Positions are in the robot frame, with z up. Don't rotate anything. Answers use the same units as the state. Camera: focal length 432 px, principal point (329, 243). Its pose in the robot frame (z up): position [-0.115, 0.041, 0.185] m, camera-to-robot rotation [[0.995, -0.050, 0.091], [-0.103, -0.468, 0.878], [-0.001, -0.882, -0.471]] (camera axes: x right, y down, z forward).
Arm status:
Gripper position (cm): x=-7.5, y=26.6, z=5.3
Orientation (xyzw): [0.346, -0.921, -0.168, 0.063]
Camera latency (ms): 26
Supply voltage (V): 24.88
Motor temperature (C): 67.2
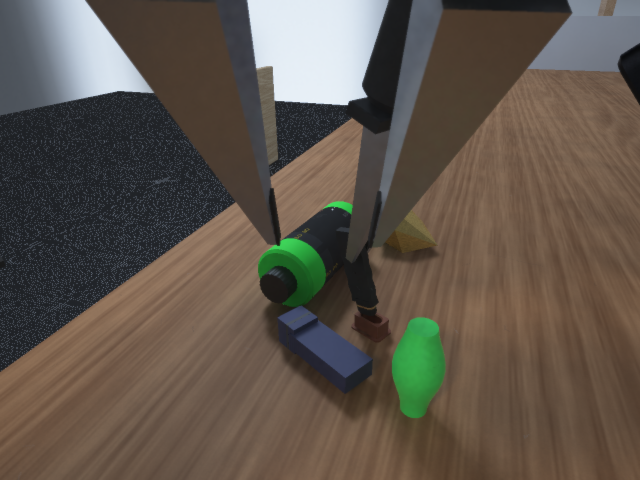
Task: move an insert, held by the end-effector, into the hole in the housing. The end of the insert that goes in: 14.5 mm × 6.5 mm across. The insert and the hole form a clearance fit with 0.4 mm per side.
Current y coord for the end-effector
26.6 cm

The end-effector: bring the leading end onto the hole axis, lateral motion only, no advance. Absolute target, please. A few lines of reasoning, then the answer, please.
Now at x=-7.5, y=26.6, z=5.3
Move by x=0.2, y=-0.2, z=0.0
x: -7.5 + 0.2 = -7.3
y: 26.6 - 0.2 = 26.4
z: 5.3 + 0.0 = 5.3
=> x=-7.3, y=26.4, z=5.3
